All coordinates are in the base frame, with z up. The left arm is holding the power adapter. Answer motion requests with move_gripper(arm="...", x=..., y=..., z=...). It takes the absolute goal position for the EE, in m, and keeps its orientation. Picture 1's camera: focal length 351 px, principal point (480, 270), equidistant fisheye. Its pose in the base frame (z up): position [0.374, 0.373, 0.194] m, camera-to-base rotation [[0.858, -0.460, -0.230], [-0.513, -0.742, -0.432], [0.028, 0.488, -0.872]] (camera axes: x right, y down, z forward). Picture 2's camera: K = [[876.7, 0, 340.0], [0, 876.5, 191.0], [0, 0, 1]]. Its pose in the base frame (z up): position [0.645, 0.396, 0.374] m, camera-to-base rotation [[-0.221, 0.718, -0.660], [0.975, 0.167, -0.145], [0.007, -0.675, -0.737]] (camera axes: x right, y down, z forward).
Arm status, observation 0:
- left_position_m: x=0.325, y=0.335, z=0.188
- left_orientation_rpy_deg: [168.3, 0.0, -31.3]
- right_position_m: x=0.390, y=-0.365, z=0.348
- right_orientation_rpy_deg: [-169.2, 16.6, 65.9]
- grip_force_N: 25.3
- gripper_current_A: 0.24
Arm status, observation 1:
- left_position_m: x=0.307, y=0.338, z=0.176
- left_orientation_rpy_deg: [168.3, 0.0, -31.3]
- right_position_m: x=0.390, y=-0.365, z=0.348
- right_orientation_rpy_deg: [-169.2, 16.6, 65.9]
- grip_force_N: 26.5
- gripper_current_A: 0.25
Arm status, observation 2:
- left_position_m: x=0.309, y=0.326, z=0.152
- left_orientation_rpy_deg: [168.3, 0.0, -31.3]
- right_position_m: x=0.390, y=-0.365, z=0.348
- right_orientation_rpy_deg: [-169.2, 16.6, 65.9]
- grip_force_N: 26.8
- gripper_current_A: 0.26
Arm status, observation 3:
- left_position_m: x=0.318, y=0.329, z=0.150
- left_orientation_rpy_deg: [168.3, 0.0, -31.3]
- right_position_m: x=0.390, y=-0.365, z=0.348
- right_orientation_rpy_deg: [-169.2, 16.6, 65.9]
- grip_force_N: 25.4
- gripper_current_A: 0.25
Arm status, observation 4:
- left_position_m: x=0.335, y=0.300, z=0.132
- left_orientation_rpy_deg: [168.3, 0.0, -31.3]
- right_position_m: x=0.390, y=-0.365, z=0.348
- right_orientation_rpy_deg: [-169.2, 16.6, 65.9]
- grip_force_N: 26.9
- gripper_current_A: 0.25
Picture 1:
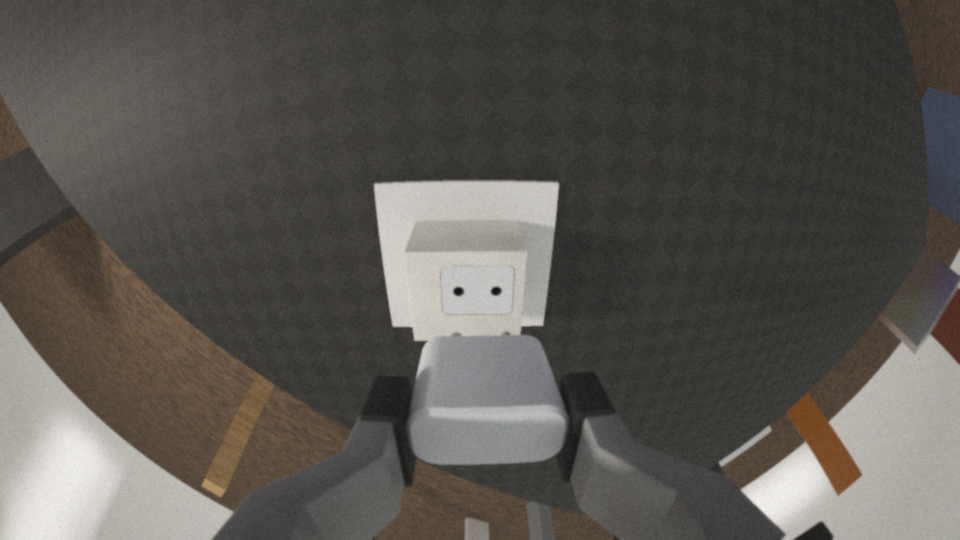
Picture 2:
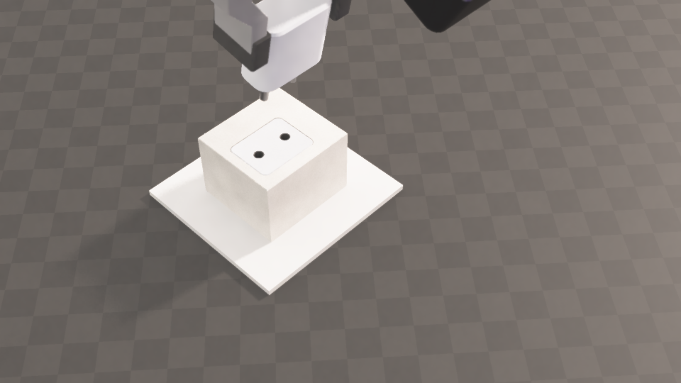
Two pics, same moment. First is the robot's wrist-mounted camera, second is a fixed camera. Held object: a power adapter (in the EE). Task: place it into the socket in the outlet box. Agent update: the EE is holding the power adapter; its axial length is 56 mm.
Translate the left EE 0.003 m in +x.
move_gripper(arm="left", x=0.338, y=0.300, z=0.132)

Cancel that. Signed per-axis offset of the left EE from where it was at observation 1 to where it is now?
x=0.028, y=-0.038, z=-0.044

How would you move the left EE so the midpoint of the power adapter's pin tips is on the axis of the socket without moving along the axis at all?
move_gripper(arm="left", x=0.330, y=0.293, z=0.132)
